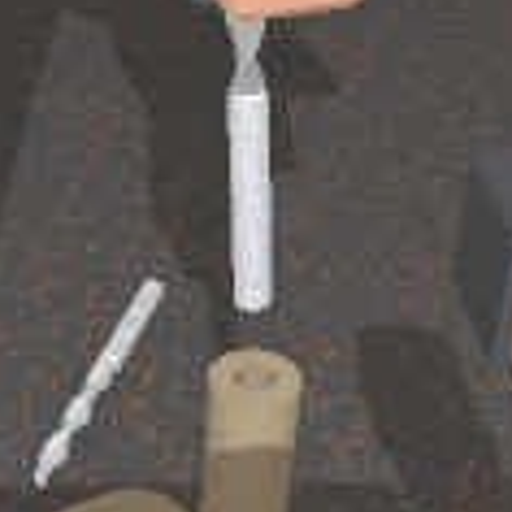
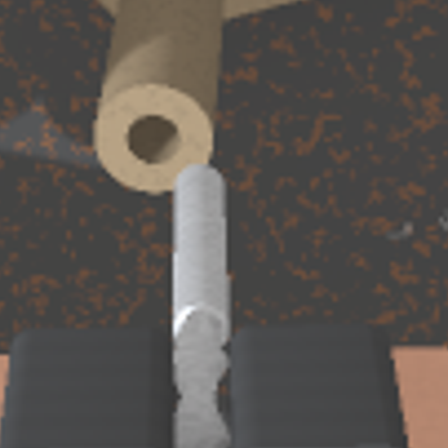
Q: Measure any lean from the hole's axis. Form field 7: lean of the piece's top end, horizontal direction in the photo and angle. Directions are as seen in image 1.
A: Left, 4.6°

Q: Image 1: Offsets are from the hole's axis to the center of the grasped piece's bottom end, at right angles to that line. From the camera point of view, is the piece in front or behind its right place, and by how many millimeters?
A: Behind, 3.9 mm

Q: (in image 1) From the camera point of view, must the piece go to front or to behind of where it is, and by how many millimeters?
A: To front, 3.9 mm

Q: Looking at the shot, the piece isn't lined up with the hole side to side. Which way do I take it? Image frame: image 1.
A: Right
